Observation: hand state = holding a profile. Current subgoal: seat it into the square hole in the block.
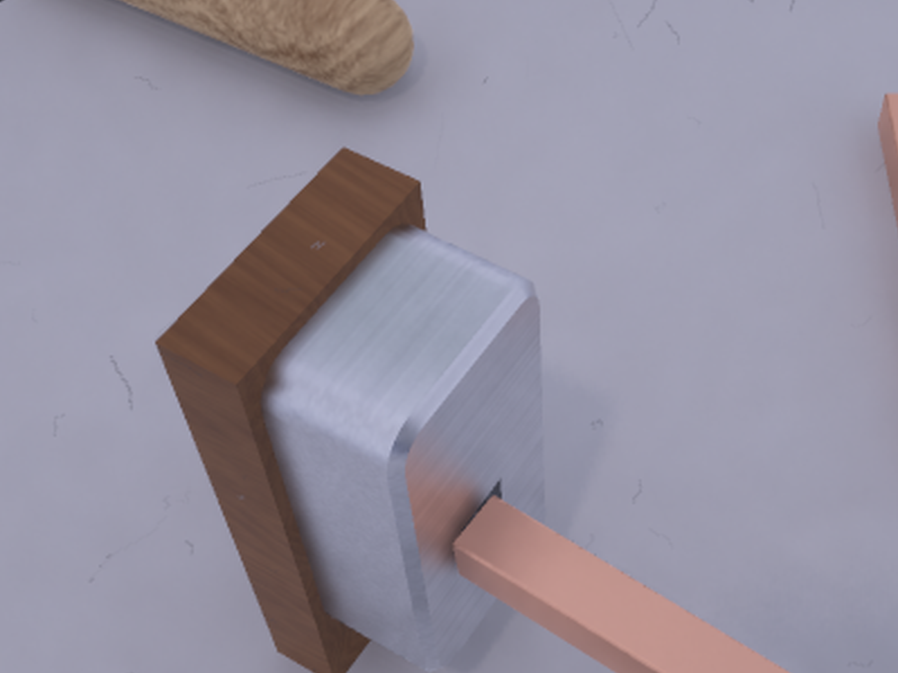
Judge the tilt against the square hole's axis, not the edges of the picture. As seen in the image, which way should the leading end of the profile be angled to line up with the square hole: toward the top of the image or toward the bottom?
bottom
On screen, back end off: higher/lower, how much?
Lower, 3°
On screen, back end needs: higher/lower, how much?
Higher, 3°
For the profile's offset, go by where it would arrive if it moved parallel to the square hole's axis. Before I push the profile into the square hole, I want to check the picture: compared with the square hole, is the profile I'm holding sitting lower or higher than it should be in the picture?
lower
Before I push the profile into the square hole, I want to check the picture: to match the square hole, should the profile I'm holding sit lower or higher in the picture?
higher
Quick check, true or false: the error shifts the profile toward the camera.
True
